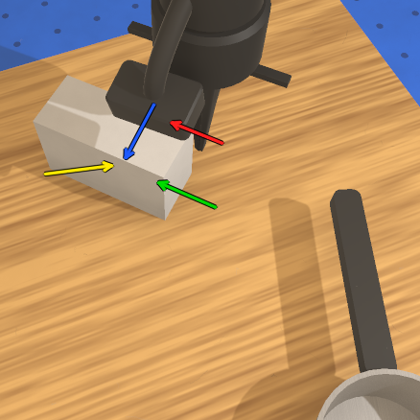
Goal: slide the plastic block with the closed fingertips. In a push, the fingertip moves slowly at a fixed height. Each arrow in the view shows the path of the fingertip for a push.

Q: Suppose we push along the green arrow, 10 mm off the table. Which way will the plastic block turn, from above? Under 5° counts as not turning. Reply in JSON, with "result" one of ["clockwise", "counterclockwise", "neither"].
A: {"result": "neither"}
